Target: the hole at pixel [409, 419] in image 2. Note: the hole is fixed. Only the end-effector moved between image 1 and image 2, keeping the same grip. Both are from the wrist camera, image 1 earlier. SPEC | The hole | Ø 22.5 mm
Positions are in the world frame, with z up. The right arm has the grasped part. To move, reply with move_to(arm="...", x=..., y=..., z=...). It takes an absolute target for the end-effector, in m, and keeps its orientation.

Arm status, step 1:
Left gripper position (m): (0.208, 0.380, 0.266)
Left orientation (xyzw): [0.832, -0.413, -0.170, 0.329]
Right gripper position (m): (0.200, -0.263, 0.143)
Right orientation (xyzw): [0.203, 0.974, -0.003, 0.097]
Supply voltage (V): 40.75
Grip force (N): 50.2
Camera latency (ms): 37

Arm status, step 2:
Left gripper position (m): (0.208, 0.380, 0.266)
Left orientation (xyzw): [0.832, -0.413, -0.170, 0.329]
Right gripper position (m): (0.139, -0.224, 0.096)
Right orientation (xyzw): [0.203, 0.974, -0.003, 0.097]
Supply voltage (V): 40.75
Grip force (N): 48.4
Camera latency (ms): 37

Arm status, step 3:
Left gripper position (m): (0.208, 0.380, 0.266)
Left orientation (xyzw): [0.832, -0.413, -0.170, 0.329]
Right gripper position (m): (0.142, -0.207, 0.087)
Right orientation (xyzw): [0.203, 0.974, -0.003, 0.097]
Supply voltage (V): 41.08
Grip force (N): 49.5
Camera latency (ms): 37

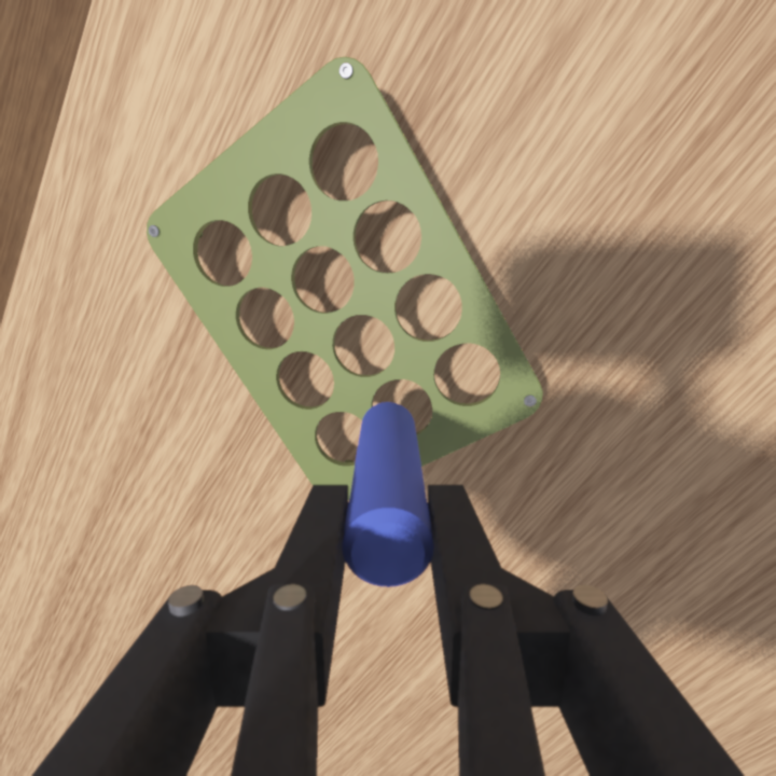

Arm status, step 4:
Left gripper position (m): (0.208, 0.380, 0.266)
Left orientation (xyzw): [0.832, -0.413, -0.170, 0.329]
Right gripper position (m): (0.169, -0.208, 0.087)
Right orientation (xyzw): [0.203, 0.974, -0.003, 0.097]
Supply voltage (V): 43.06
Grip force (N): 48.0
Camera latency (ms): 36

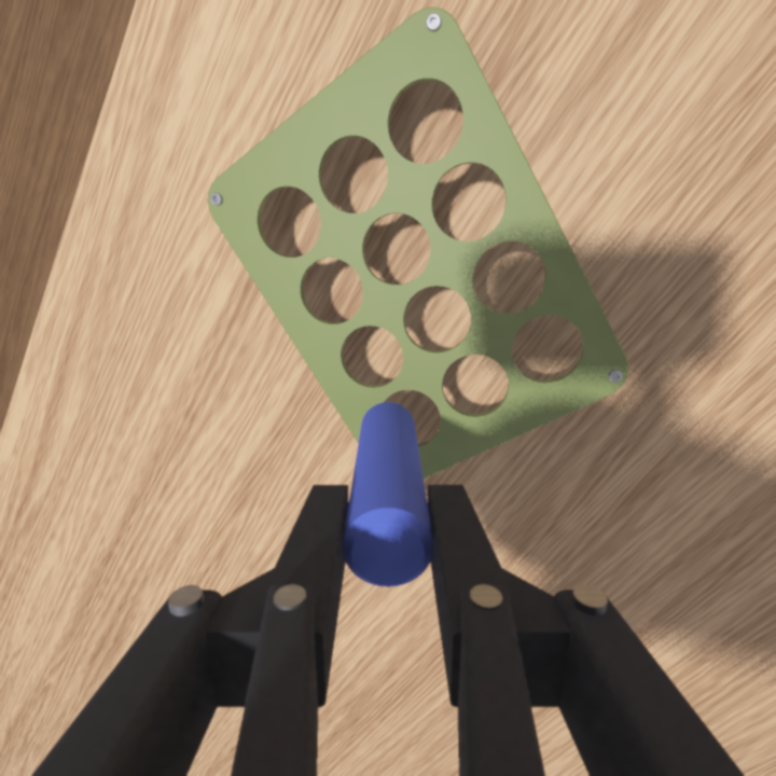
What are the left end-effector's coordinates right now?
(0.208, 0.380, 0.266)
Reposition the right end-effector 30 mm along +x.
move_to(arm="right", x=0.199, y=-0.208, z=0.087)
